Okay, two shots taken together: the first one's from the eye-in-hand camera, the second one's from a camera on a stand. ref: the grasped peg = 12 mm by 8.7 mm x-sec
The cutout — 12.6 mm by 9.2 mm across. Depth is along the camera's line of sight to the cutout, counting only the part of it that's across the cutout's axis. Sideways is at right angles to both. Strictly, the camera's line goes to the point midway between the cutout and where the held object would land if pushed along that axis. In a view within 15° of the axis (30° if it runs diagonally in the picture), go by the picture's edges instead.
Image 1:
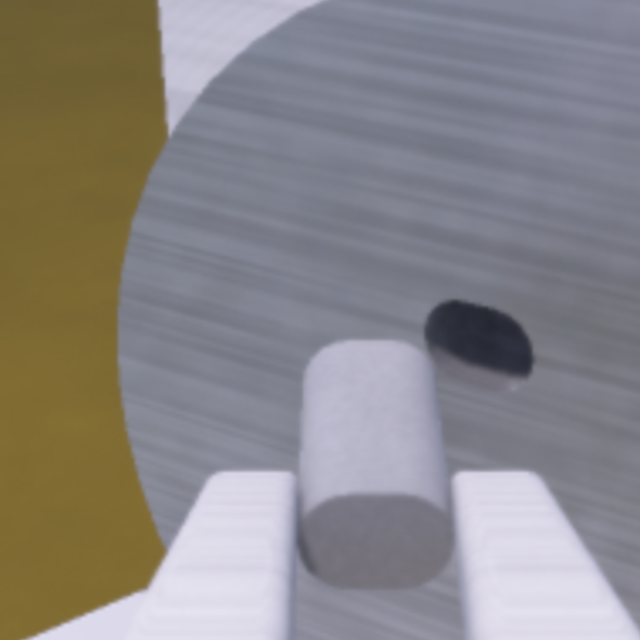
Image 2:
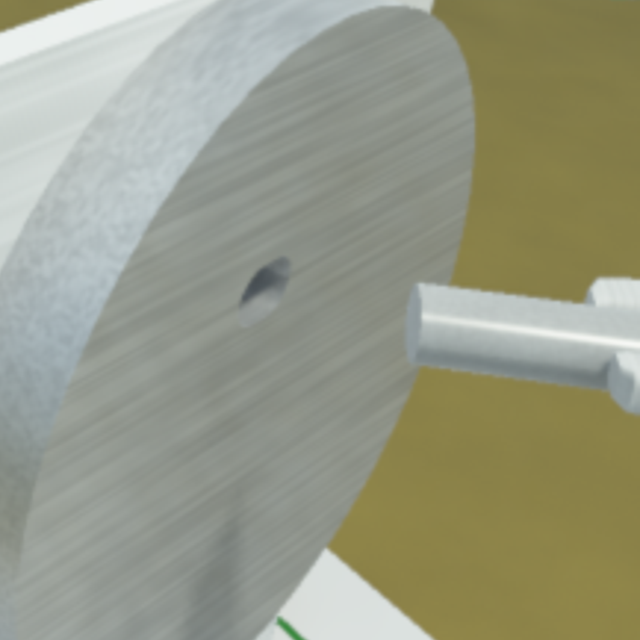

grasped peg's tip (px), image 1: (369, 383)
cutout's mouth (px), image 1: (477, 346)
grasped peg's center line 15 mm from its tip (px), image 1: (372, 463)
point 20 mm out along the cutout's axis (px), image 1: (374, 430)
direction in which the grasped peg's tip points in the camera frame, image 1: [0.00, -0.52, 0.85]
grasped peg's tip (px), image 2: (413, 323)
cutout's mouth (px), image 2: (264, 292)
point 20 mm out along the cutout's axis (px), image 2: (402, 354)
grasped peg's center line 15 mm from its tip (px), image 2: (539, 339)
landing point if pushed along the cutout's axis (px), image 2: (270, 260)
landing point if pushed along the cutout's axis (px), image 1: (477, 301)
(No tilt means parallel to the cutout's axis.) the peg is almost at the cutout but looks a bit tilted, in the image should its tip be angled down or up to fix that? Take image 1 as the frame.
its tip should be angled down.
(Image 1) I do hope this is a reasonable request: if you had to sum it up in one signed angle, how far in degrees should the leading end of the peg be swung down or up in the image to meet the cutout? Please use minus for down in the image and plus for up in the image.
-21.4°
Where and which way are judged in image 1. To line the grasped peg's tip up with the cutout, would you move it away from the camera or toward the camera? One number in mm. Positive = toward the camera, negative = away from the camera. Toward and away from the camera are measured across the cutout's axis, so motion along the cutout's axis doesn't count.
-3
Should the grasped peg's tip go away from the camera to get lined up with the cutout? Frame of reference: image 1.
yes
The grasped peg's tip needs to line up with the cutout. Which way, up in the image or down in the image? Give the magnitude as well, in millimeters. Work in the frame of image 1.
4 mm down
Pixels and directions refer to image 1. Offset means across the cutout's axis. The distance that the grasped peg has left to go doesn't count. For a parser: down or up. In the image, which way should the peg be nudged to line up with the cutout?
down
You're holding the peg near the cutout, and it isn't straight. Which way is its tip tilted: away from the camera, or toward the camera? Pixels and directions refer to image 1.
away
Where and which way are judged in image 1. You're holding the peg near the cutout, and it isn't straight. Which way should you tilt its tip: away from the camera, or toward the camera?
toward
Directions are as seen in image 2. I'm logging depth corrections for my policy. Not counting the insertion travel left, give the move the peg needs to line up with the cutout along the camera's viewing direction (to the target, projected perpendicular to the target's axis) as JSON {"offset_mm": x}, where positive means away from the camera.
{"offset_mm": 3}
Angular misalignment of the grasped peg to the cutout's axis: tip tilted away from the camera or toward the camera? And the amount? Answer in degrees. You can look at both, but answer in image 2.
28.4 deg toward
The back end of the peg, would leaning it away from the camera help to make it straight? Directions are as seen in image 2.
No
